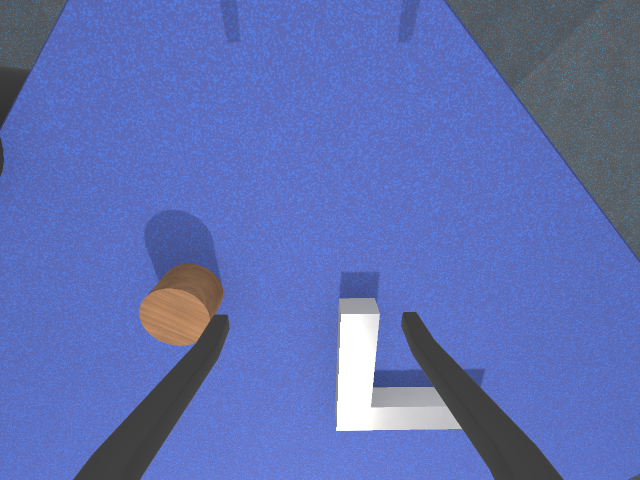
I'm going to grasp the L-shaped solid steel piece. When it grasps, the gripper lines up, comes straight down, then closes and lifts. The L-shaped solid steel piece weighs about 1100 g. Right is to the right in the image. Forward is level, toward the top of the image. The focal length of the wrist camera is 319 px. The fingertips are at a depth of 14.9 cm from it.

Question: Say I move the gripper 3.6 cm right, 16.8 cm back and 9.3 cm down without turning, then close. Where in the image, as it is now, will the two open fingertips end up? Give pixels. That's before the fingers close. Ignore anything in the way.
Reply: (310, 405) and (396, 403)

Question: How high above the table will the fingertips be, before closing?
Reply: 0.4 cm

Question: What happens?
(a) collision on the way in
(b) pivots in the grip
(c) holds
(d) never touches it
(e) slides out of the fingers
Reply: a

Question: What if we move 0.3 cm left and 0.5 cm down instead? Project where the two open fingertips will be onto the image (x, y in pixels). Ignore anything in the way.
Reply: (225, 315) and (392, 313)

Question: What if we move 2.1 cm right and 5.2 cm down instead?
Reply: (284, 268) and (414, 267)
